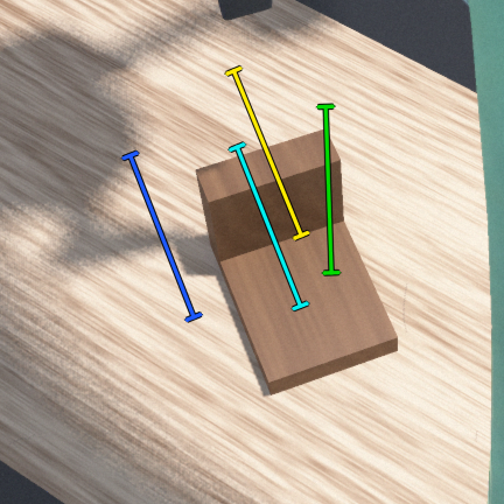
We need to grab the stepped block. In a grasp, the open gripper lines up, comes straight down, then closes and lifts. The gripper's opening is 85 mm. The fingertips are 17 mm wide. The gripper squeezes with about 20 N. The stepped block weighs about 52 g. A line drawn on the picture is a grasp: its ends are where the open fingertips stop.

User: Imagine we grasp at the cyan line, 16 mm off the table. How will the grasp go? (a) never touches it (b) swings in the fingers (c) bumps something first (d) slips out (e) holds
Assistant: e
